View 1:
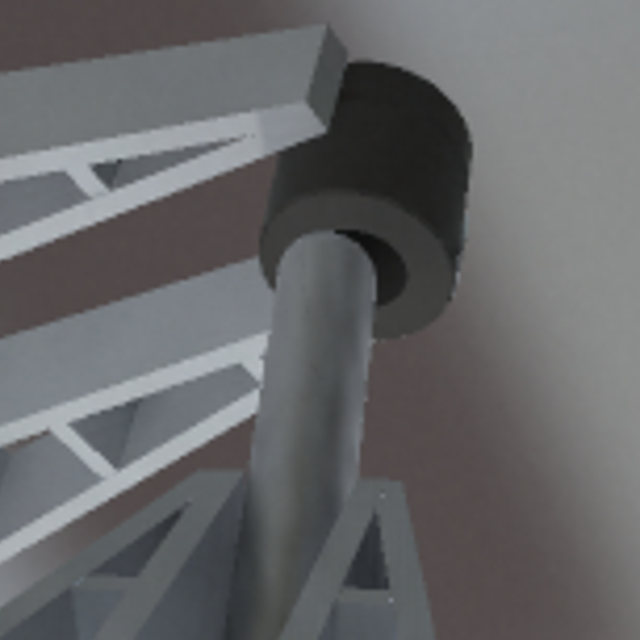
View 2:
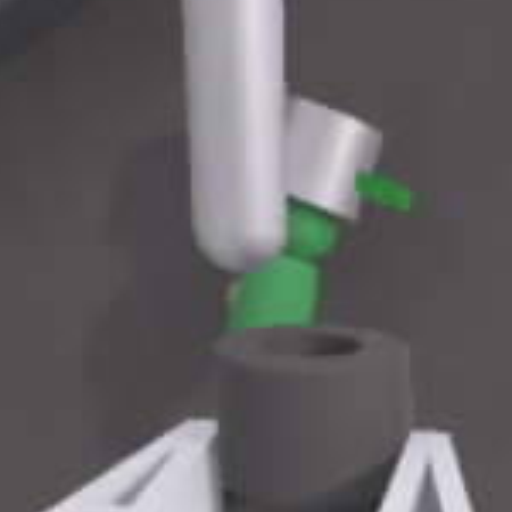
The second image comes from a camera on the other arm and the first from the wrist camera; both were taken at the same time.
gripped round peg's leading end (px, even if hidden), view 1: [331, 250]
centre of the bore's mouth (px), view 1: [357, 269]
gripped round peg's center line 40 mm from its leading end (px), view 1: [295, 536]
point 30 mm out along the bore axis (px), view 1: [322, 469]
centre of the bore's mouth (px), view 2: [312, 345]
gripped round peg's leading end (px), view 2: [242, 270]
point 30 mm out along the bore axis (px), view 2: [301, 55]
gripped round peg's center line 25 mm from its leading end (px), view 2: [233, 27]
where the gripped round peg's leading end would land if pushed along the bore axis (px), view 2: [245, 334]
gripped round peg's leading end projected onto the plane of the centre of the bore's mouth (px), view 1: [339, 205]

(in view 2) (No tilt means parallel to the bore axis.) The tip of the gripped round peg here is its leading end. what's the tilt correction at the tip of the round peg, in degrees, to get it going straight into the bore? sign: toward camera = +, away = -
-2°

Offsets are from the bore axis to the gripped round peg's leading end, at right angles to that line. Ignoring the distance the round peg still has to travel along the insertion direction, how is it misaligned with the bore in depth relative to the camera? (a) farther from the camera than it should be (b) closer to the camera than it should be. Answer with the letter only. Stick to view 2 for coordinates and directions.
a

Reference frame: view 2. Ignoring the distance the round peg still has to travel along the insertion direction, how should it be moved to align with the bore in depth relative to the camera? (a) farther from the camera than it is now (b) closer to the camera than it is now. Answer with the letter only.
b
